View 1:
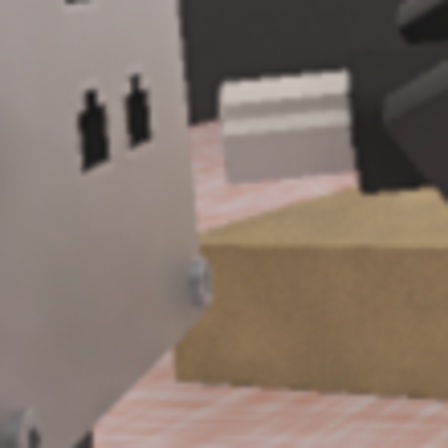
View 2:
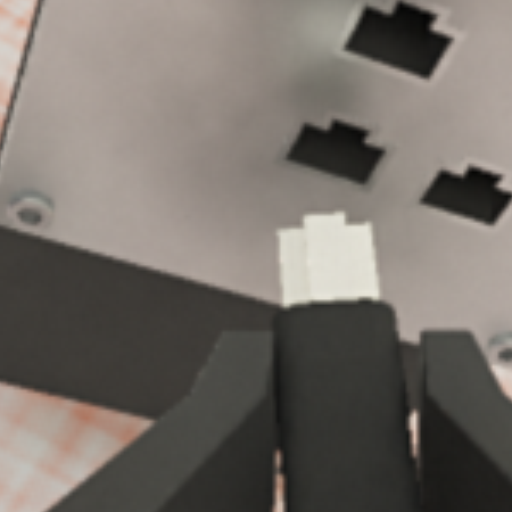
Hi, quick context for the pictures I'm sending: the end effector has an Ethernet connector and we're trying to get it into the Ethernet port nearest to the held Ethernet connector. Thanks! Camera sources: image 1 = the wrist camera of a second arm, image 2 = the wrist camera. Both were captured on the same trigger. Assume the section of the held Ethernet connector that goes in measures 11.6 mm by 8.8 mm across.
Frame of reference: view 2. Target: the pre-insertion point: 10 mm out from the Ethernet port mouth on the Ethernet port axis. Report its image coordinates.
(335, 206)

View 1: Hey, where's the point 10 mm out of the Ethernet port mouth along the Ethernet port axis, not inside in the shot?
(176, 130)

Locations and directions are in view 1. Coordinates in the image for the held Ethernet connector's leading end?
(226, 135)

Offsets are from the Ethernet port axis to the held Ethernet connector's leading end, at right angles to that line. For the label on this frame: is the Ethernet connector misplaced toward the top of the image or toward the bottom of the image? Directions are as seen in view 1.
Bottom

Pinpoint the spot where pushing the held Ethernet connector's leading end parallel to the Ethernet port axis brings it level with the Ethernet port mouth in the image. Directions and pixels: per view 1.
(92, 147)

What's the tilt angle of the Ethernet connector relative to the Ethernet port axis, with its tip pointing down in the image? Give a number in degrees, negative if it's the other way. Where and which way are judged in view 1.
1

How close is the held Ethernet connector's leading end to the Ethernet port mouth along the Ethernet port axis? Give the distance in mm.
16 mm

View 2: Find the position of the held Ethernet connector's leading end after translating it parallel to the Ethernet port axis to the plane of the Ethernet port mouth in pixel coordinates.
(325, 157)

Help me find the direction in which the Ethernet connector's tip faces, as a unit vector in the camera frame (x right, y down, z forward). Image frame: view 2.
[-0.07, -0.83, 0.55]

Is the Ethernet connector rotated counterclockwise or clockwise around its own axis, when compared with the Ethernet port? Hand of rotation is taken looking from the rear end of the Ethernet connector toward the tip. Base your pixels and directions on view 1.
counterclockwise

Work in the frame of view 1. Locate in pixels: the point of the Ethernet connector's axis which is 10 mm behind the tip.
(311, 127)

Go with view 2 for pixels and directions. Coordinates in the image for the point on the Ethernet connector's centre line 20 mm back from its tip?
(336, 366)

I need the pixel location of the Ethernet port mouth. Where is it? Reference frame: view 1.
(93, 137)

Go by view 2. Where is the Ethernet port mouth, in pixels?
(335, 154)

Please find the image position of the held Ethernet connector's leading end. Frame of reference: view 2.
(324, 243)

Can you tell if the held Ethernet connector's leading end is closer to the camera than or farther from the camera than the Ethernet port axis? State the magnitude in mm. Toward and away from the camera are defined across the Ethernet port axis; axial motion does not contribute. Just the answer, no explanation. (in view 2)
1 mm farther
